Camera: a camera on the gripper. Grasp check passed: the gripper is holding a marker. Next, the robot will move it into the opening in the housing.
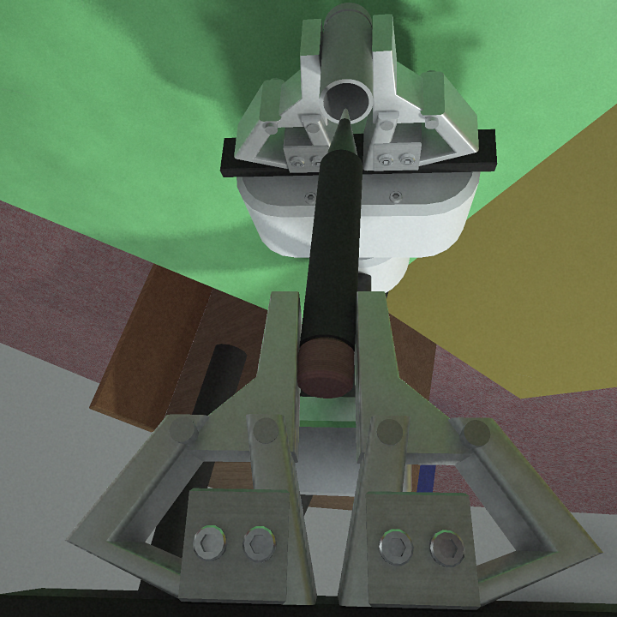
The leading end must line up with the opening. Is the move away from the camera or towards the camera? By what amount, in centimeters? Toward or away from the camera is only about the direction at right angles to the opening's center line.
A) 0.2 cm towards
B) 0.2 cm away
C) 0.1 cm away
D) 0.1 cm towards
A

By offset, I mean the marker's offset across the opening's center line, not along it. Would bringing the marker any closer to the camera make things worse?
No

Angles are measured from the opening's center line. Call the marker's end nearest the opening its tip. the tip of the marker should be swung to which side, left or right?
left

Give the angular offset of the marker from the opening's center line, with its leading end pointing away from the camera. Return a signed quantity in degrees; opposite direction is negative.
5

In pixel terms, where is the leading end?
(345, 110)

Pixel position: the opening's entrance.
(346, 102)

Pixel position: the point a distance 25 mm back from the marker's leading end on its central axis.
(341, 168)

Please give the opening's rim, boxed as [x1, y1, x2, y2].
[323, 83, 368, 121]

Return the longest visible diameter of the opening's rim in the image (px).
46

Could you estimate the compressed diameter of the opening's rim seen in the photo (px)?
38

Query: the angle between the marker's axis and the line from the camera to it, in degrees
35

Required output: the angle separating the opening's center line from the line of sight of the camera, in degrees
39

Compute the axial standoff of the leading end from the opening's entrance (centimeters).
0.1

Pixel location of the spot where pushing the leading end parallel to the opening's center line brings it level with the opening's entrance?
(345, 107)

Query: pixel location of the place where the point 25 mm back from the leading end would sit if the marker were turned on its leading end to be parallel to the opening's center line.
(344, 174)
